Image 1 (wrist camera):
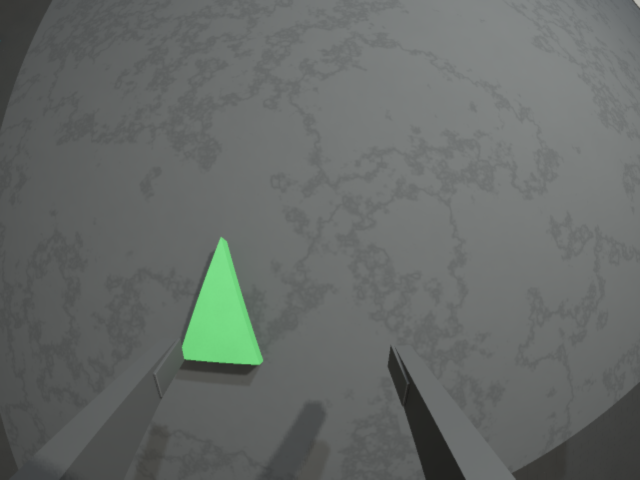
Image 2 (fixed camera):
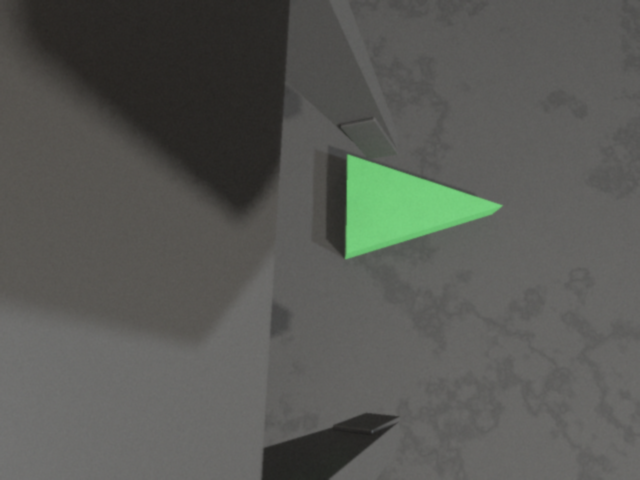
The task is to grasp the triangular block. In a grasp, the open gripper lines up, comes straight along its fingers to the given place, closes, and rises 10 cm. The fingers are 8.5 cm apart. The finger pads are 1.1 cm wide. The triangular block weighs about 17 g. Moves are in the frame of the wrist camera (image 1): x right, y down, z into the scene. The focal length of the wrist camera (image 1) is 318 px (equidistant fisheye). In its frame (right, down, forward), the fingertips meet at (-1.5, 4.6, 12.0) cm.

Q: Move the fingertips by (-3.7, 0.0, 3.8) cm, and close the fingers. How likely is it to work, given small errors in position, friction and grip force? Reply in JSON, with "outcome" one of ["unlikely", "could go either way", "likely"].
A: {"outcome": "likely"}
